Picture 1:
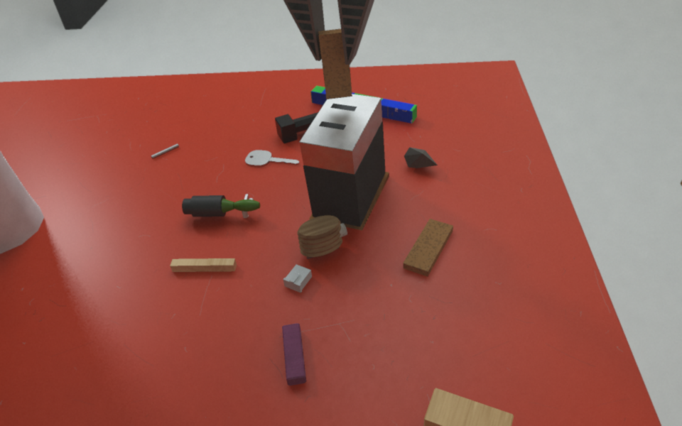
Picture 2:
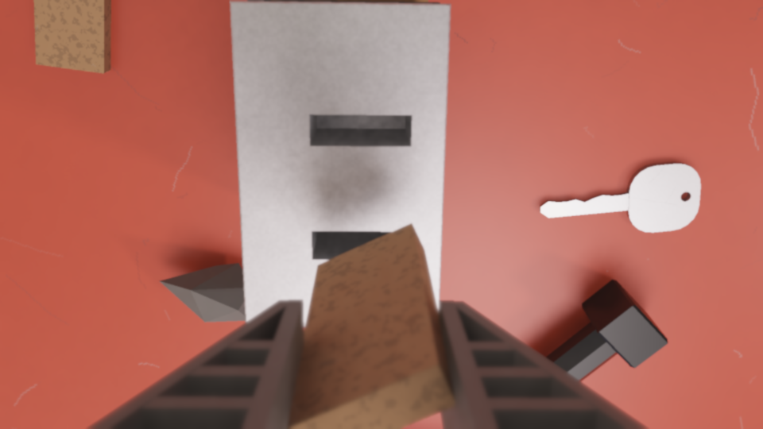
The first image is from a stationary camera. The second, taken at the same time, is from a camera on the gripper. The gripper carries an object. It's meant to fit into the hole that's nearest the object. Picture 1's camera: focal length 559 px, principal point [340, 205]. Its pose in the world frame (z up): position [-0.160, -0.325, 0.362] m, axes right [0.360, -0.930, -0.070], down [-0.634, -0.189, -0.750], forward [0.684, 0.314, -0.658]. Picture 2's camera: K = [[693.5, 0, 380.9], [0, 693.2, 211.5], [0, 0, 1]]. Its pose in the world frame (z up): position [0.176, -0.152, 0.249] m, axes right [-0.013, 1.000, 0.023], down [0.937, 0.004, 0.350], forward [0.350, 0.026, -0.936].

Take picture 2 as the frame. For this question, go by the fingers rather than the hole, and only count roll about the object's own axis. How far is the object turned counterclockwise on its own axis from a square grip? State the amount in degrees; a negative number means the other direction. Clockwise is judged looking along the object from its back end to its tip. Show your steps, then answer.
Across its tip, its midline runs from [324, 277] to [418, 236]
Square in the fingers, that would run from [319, 256] to [422, 257]
So it's rolled about 26° counterclockwise
Answer: +26

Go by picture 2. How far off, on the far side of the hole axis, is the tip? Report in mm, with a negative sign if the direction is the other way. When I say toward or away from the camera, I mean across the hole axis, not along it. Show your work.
Picture 2: tip at [371, 257], hole at [360, 245]
Picture 1: tip at [339, 95], hole at [343, 107]
Let g be the gap along the axis, d the offset away from picture 2's camera, and s the offset to the right in picture 2
s ≈ 2.4 mm
In picture 2 it looks 2.5 mm out along the axis: 0.33 g + 0.94 d - 0.02 s = 2.5
In picture 1 it looks 10.2 mm out along the axis: 0.82 g + 0.53 d + 0.23 s = 10.2
Solving: g = 13.0 mm, d = -1.8 mm
Answer: -1.8

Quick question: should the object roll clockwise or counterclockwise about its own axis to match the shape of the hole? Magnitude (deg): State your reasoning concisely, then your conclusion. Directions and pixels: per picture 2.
Across its tip, its midline runs from [324, 277] to [418, 236]
Matched to the hole, that would run from [319, 256] to [422, 257]
So it's rolled about 26° counterclockwise
Answer: Clockwise, 26°

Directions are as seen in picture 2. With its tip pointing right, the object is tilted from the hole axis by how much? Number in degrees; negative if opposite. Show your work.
Tip at [371, 257]
50 mm back along its center line: [371, 373]
If it were straight, that would be at [374, 371]
The difference has a component of 3.2 px left
At about 6.64 px/mm, that's 3.2 / 6.64 = 0.5 mm
Its back end leans asin(0.5 / 50) = 1° that way, so its tip points right
Answer: +1

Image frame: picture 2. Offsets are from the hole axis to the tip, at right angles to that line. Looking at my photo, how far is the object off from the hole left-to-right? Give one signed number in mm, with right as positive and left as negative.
+2.4 mm

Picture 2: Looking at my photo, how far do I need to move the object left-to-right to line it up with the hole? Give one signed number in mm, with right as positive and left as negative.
-2.4 mm
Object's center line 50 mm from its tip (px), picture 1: [333, 44]
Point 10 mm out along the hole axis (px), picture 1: [342, 97]
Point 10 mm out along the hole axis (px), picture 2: [360, 260]
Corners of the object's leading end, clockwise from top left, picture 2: [317, 264], [411, 222], [424, 249], [331, 290]
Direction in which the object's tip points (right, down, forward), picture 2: [-0.01, -0.29, 0.96]
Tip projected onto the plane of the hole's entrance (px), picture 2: [370, 238]
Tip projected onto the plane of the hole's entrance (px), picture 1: [340, 108]

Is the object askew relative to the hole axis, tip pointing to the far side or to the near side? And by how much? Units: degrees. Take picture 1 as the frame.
0°
